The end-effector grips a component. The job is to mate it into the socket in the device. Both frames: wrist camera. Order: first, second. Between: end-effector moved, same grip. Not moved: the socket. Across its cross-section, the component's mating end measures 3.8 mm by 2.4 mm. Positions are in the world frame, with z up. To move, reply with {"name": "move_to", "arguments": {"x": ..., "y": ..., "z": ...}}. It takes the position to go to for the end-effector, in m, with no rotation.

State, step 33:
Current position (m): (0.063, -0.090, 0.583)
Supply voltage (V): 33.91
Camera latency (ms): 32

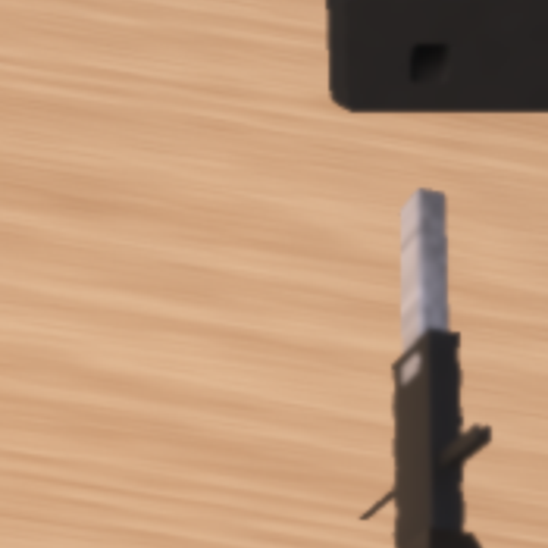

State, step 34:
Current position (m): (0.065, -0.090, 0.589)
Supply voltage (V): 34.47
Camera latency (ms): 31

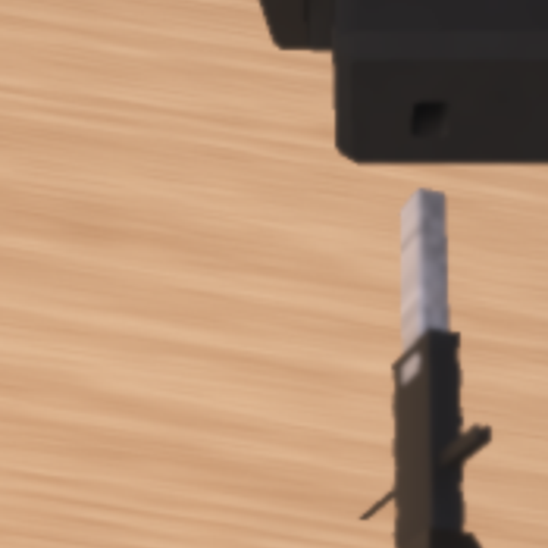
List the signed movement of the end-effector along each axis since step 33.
(0.002, 0.000, 0.006)

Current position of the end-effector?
(0.065, -0.090, 0.589)
